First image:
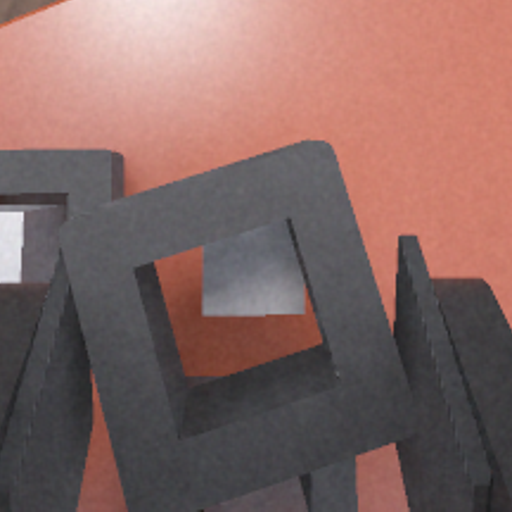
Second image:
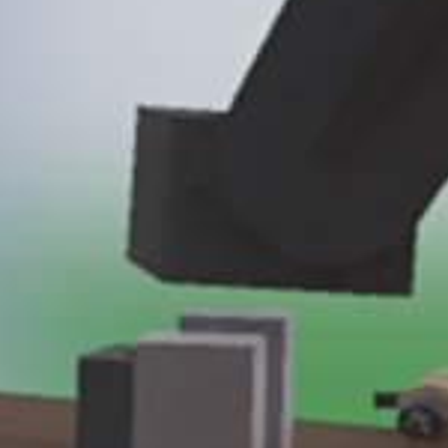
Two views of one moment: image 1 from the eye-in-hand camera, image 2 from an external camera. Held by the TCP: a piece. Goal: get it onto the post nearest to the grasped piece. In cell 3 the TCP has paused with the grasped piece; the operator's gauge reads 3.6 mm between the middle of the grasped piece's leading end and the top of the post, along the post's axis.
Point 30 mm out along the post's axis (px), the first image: (266, 295)
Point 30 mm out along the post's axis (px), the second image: (245, 7)
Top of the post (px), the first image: (253, 260)
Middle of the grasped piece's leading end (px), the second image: (264, 278)
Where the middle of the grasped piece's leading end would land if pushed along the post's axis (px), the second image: (263, 315)
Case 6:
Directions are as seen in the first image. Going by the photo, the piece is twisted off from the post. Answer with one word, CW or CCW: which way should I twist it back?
CW
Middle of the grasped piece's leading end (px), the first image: (235, 294)
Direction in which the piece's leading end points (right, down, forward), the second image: [-0.07, 1.00, 0.05]
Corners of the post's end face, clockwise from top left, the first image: (203, 208), (302, 207), (305, 314), (203, 315)
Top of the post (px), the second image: (237, 312)
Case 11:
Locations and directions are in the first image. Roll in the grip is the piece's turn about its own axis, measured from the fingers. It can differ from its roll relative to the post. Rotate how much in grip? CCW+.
-17°
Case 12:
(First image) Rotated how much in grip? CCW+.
+17°
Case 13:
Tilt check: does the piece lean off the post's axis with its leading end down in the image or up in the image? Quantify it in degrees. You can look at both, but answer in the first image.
Up, 3°
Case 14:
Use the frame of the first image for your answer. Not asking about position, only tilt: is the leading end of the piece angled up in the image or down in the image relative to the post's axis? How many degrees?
Up, 3°
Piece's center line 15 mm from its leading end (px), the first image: (236, 324)
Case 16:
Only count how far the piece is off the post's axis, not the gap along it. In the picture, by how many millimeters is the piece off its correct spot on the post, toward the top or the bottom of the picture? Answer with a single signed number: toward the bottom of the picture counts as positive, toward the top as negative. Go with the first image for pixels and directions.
+2.8 mm
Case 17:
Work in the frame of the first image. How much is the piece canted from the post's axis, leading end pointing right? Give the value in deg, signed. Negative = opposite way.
1
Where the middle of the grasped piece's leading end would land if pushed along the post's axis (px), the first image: (235, 290)
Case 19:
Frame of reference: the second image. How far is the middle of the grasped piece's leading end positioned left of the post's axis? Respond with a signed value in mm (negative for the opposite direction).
-2.6
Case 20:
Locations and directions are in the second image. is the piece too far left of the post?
no
